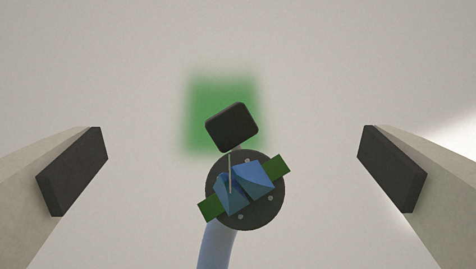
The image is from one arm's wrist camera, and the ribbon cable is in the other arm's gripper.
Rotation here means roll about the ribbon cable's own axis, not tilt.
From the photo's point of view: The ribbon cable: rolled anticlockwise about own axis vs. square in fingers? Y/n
no

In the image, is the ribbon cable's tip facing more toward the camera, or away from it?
toward

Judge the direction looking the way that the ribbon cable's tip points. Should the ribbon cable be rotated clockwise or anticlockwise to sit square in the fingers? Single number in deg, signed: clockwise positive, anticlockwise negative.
29
